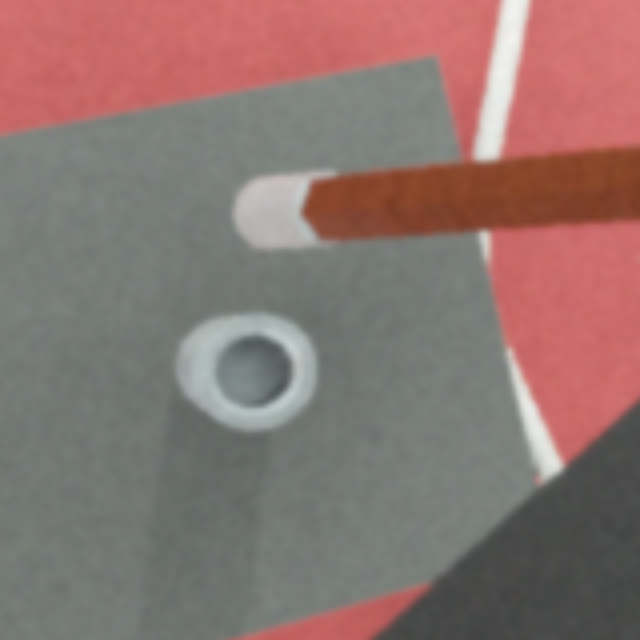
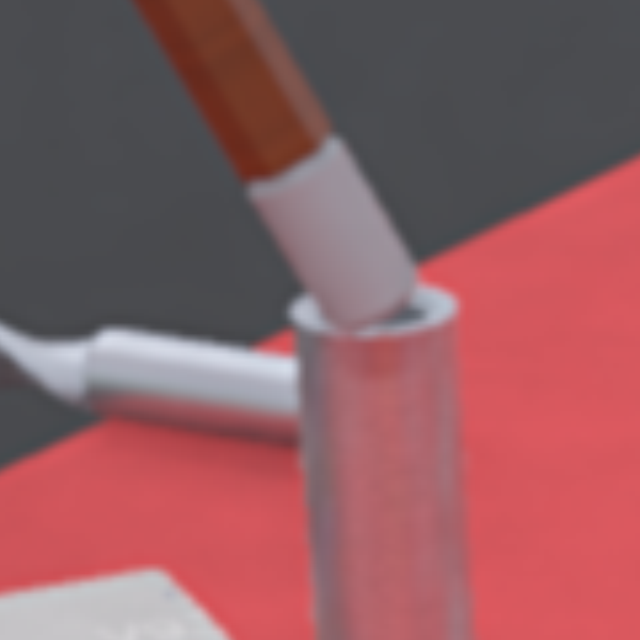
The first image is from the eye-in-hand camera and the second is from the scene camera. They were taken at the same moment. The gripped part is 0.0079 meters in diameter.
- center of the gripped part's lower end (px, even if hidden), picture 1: (263, 213)
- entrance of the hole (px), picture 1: (255, 371)
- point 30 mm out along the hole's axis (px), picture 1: (274, 376)
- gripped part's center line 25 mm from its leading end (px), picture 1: (393, 202)
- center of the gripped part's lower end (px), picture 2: (380, 310)
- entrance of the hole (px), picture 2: (374, 308)
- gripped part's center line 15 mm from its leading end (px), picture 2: (279, 141)
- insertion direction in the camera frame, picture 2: [0.00, 0.89, 0.45]
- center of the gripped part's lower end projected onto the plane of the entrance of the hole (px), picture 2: (384, 380)
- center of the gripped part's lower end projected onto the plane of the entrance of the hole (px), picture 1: (260, 216)

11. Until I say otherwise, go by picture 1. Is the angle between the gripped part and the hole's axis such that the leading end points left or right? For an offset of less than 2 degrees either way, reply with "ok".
left

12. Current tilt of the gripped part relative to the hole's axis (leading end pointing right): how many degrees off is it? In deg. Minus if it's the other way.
-26

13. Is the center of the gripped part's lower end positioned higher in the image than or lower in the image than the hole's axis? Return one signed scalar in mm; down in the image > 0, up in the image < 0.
-17.4

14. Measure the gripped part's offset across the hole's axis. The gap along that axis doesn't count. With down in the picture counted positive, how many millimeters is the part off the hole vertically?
-17.4 mm
